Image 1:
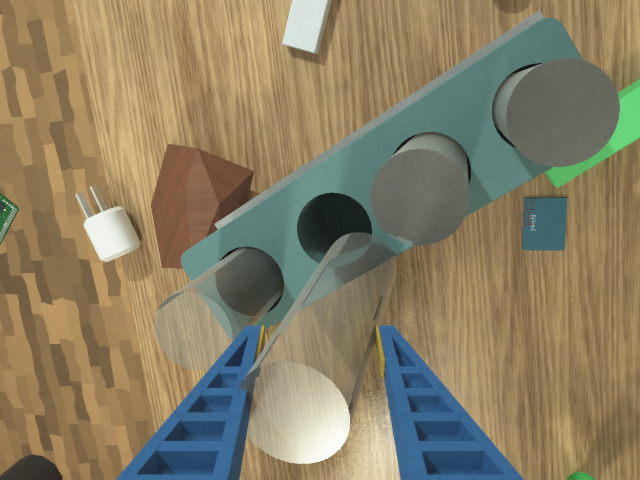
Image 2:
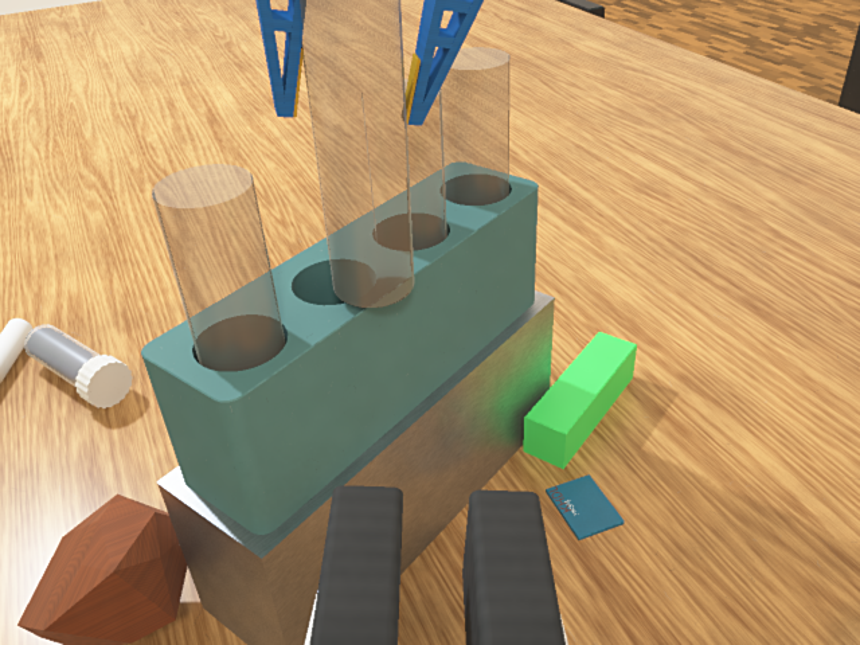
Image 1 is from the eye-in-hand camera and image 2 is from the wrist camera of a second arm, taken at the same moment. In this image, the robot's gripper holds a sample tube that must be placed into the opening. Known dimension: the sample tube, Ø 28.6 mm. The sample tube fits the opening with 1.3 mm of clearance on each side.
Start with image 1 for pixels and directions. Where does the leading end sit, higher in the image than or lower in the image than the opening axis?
Lower
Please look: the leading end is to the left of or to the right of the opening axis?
Right
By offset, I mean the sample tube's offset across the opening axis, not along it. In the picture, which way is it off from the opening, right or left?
right
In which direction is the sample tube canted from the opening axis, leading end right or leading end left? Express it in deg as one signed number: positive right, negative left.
0
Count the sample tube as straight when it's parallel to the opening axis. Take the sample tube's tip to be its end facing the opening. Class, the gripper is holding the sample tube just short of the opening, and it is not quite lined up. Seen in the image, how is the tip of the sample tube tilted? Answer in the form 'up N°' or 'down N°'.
up 4°
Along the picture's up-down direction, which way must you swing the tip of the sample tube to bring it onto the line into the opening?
Downward
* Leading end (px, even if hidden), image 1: (361, 265)
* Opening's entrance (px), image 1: (333, 230)
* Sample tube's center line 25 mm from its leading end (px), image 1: (349, 289)
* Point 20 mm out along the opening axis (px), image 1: (322, 242)
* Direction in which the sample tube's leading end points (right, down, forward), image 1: [0.23, -0.31, 0.92]
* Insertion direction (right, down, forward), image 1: [0.23, -0.24, 0.95]
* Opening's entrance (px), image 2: (334, 281)
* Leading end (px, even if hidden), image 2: (373, 284)
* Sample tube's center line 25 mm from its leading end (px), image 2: (368, 224)
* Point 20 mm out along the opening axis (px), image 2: (327, 232)
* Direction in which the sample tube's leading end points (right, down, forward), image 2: [0.03, 0.77, 0.64]
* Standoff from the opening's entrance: 3 mm
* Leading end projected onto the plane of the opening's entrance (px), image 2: (374, 292)
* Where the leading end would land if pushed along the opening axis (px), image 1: (362, 263)
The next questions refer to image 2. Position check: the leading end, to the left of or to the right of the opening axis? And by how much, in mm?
14 mm right
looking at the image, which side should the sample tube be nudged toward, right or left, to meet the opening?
left
